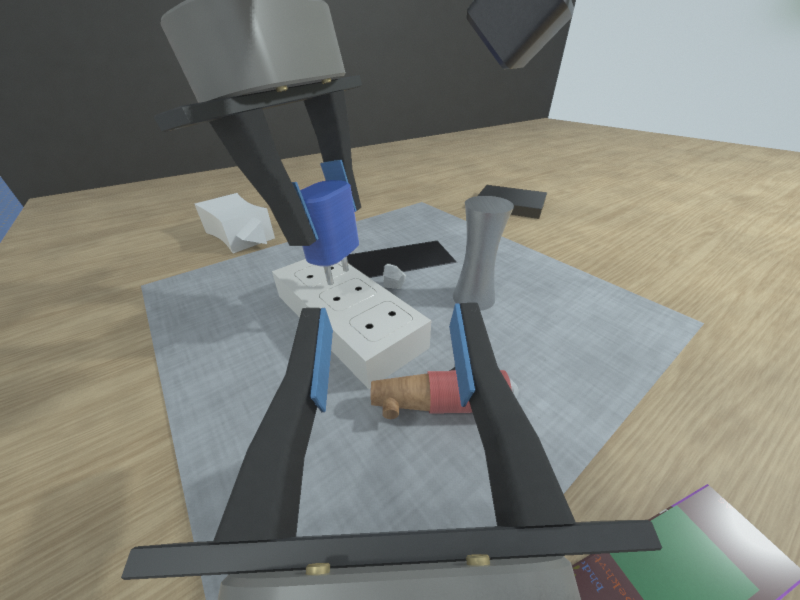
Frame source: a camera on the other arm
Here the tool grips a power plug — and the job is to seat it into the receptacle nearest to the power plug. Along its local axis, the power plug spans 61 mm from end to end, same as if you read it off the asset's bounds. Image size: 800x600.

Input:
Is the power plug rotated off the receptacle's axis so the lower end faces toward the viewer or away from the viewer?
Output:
toward
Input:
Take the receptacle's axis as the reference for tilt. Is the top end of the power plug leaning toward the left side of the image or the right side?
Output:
Left side
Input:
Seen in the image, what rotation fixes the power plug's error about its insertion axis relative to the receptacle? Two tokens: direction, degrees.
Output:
clockwise 23
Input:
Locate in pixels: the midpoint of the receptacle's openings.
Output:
(347, 293)
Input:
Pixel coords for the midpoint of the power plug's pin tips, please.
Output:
(338, 277)
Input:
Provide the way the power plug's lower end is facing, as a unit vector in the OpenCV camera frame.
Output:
[0.07, 0.81, 0.58]
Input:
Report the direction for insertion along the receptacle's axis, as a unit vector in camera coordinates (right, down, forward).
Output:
[0.01, 0.80, 0.60]
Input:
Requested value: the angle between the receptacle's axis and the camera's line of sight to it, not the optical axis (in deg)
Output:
55
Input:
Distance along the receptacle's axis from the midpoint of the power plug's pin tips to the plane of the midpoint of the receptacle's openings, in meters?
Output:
0.0145 m
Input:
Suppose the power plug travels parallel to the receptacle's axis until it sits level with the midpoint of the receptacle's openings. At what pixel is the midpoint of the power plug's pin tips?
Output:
(341, 293)
